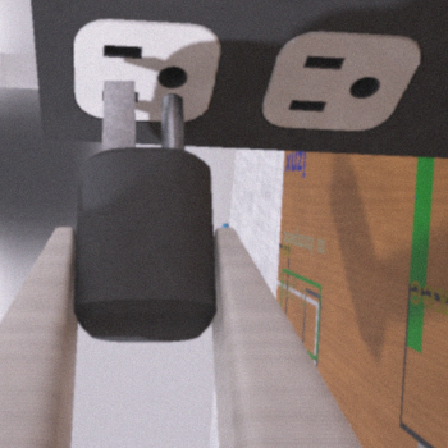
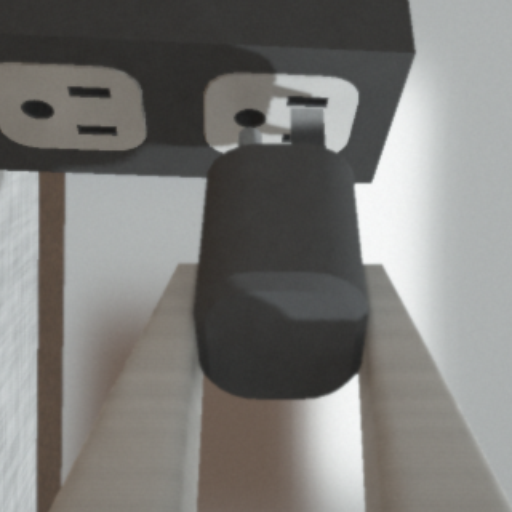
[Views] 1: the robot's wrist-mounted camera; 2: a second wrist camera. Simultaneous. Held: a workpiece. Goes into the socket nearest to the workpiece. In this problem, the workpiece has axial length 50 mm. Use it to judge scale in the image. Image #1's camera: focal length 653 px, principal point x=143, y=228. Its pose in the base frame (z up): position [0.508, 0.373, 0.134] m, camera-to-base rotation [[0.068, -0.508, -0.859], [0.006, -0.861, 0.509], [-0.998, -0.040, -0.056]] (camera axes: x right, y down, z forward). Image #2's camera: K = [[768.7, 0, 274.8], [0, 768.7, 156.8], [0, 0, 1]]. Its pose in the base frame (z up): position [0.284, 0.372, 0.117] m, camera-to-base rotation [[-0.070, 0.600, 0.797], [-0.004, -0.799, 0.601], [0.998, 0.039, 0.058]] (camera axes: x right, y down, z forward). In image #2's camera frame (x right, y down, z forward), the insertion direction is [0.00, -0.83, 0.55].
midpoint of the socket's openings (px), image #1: x=145, y=76
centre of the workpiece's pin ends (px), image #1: x=144, y=97
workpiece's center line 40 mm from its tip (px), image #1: x=145, y=279
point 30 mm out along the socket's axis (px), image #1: x=145, y=186
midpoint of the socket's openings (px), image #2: x=278, y=119
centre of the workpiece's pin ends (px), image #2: x=279, y=134
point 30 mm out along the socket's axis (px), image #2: x=279, y=253
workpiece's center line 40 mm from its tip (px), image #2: x=280, y=298
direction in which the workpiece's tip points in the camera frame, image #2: [0.00, -0.67, 0.74]
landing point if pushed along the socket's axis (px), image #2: x=279, y=115
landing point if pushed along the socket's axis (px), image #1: x=144, y=81
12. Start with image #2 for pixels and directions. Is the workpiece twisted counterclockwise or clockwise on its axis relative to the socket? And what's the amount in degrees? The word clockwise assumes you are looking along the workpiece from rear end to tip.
counterclockwise, 4.0°
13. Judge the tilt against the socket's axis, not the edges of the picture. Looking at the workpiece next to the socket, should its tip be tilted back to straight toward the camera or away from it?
Its tip should be tilted back toward the camera.
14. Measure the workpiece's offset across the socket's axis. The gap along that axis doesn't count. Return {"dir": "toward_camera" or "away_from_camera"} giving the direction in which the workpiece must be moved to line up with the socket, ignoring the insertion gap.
{"dir": "away_from_camera"}
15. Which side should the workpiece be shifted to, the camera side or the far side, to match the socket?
The far side, 1.6 mm.
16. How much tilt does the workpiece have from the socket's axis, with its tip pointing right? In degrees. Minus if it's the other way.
0.0
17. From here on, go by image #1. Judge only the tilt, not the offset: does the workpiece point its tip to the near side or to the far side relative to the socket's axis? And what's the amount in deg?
near side, 14.3°
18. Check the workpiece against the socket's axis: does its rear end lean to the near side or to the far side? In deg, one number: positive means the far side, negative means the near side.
14.3
